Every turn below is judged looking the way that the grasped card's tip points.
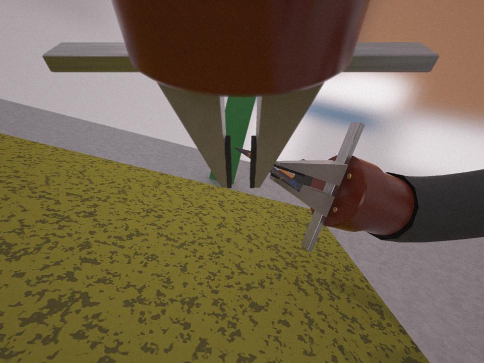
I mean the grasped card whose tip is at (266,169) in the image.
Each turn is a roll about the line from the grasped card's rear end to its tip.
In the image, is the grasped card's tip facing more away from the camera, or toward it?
Toward
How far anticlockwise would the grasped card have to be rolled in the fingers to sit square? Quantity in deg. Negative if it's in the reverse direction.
-13.7
